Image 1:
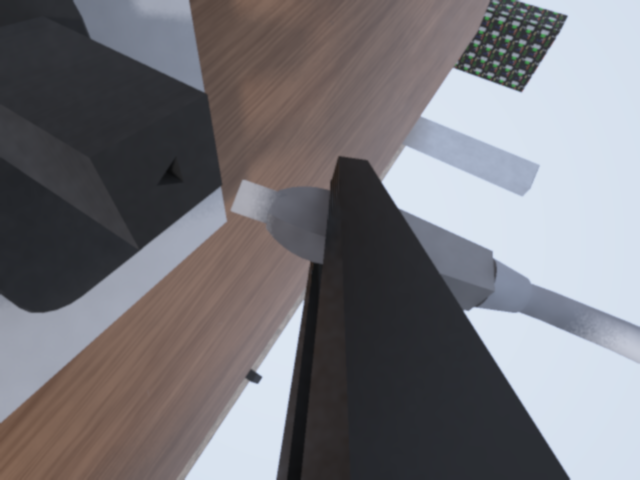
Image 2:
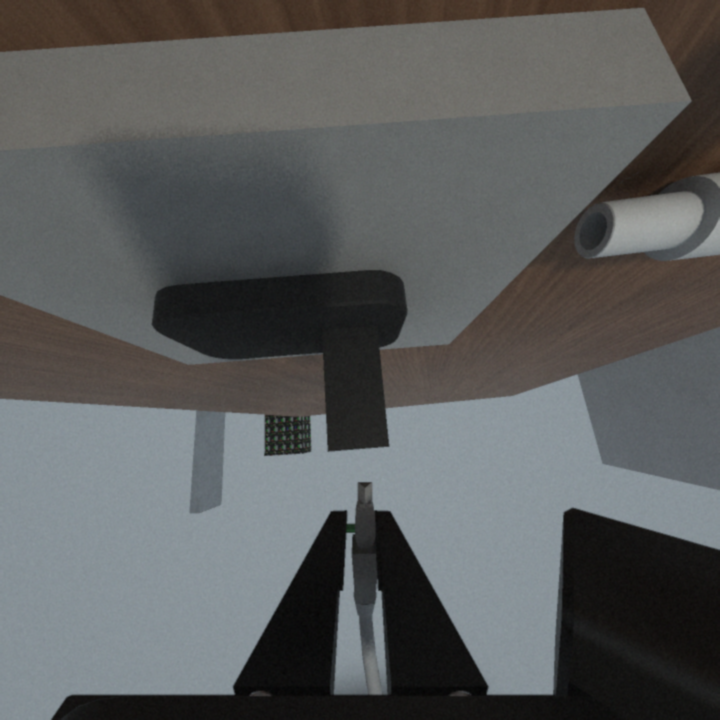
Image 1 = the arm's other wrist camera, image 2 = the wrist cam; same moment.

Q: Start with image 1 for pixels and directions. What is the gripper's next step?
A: Tilt the held insert's rear end 10° toward the bottom of the picture and 13° to the near side, pivoting on its tip. Move the held insert 2 mm toward the bottom of the picture. Then push it straight in.
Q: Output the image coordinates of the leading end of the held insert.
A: [238, 197]
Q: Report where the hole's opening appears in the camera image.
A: [172, 174]
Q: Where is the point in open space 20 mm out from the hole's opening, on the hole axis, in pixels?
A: [271, 231]
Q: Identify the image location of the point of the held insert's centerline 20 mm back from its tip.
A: [361, 240]
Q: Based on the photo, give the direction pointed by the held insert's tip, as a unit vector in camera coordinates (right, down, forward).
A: [-0.94, -0.33, 0.02]
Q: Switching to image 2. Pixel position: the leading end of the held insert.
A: [365, 484]
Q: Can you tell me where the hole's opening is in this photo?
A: [359, 447]
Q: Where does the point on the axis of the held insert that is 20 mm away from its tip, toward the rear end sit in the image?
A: [365, 540]
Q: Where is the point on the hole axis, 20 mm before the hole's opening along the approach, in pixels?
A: [363, 510]
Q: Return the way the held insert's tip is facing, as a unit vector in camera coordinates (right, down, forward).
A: [0.00, -1.00, -0.03]
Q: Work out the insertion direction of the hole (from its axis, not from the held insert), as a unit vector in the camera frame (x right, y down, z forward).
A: [-0.08, -0.97, 0.24]
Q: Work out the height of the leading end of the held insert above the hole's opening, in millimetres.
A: 12
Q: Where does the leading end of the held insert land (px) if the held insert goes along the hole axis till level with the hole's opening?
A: [362, 446]
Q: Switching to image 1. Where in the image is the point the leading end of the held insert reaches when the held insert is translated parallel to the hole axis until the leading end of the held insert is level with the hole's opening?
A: [179, 164]
